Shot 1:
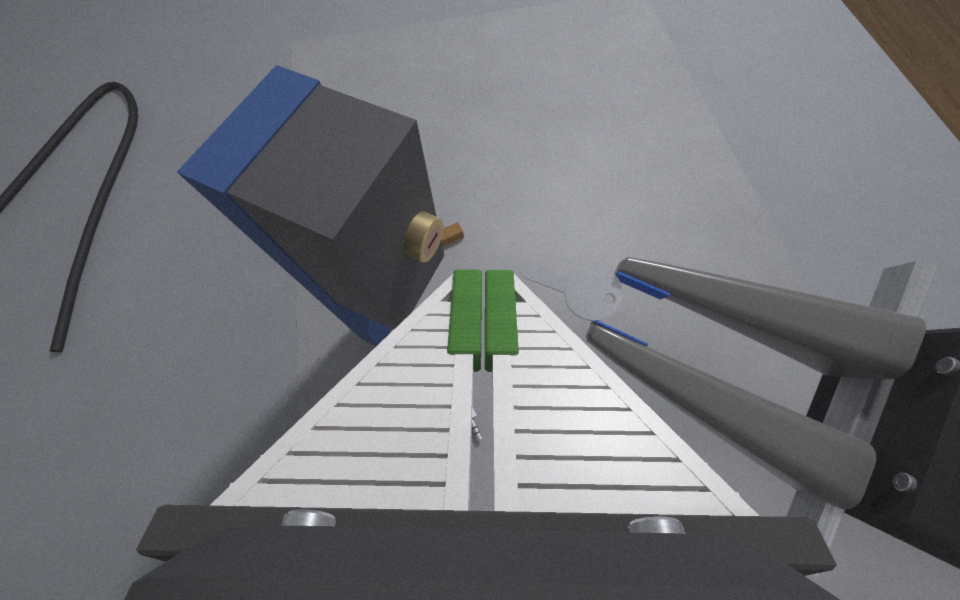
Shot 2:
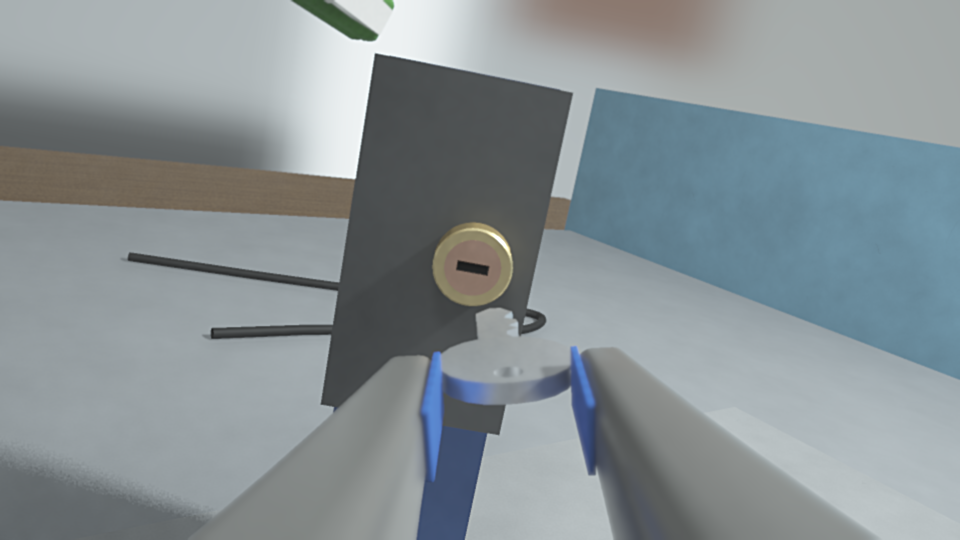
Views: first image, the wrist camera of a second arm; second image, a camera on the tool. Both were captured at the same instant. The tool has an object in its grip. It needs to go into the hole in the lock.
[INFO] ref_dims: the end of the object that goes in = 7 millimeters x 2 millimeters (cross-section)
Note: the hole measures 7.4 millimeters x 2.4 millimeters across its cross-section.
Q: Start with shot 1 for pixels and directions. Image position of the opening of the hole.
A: (432, 241)
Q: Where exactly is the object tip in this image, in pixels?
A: (519, 265)
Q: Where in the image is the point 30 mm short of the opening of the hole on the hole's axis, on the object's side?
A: (503, 271)
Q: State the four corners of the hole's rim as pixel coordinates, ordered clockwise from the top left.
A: (436, 231), (437, 235), (428, 250), (427, 247)
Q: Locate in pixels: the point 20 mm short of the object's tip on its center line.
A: (570, 285)
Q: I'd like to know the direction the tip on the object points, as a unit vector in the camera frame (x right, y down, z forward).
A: [-0.91, -0.37, 0.19]
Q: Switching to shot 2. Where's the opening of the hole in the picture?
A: (472, 268)
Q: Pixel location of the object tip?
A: (494, 313)
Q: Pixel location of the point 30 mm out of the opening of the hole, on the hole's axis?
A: (472, 306)
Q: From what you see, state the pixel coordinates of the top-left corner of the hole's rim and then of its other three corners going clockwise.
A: (457, 259), (489, 265), (487, 276), (455, 270)
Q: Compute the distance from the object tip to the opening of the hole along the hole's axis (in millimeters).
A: 34.4 mm
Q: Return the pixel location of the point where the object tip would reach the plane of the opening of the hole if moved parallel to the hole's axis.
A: (491, 268)
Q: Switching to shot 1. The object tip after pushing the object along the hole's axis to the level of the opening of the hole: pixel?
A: (437, 231)
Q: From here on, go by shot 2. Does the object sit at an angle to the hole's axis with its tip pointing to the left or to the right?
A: left
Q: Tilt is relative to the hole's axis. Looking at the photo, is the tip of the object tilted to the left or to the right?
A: To the left.
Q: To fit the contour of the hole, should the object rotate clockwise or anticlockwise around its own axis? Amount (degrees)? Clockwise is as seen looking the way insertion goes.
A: clockwise, 14°
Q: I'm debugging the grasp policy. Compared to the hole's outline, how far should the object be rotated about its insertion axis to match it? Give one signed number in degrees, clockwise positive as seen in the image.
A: 14°
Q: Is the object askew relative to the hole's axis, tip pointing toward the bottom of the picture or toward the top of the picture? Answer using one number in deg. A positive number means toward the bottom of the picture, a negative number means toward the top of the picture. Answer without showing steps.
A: 1
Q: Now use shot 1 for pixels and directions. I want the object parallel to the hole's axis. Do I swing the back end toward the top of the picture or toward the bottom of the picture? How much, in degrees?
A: down, 2°
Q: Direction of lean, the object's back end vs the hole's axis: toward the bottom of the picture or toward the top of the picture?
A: up
